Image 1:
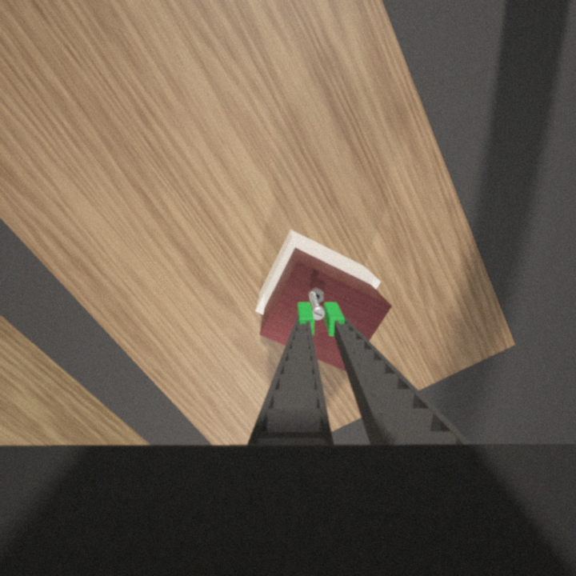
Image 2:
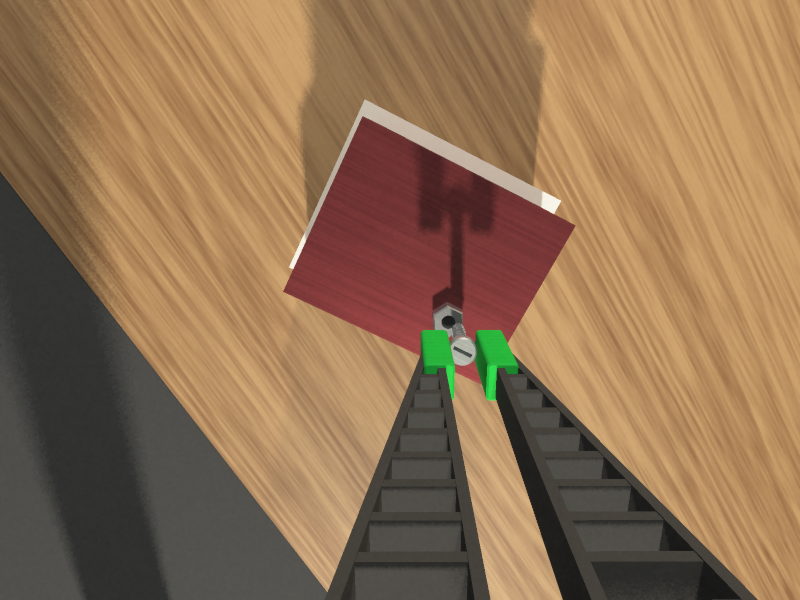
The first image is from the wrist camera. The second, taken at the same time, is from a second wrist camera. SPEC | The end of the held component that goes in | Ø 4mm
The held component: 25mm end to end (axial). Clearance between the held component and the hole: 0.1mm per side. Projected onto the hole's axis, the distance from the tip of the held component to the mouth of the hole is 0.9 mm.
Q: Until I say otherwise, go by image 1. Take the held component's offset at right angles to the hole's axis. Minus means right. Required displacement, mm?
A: -2.2 mm
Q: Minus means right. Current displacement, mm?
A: 2.2 mm
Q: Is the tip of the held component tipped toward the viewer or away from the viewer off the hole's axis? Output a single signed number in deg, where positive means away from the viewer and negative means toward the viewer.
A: -6
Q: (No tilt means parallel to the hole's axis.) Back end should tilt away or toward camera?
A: toward
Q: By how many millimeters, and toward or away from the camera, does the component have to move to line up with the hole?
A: 2.8 mm away from the camera.
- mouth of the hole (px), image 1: (316, 297)
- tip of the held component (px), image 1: (312, 294)
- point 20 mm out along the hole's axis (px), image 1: (320, 309)
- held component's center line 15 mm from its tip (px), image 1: (315, 305)
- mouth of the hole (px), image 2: (448, 322)
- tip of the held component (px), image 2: (458, 329)
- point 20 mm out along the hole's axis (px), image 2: (453, 345)
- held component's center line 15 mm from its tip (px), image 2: (460, 342)
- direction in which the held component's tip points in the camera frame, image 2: [0.05, -0.19, 0.98]
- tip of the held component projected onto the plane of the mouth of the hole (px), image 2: (457, 328)
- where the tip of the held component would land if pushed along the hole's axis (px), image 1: (312, 294)
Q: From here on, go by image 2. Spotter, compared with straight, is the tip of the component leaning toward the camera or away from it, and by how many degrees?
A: Away from the camera, 5°
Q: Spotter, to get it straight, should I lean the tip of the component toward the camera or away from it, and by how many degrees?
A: Toward the camera, 5°
